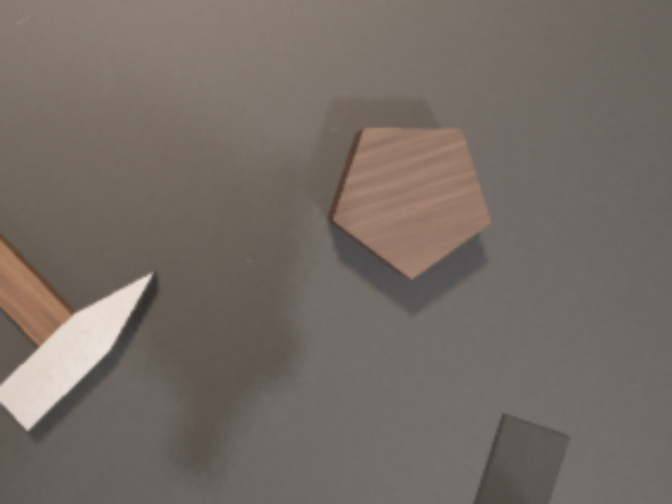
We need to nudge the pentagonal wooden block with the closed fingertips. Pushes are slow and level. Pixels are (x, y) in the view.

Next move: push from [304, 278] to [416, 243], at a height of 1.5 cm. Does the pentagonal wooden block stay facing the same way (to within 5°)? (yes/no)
no
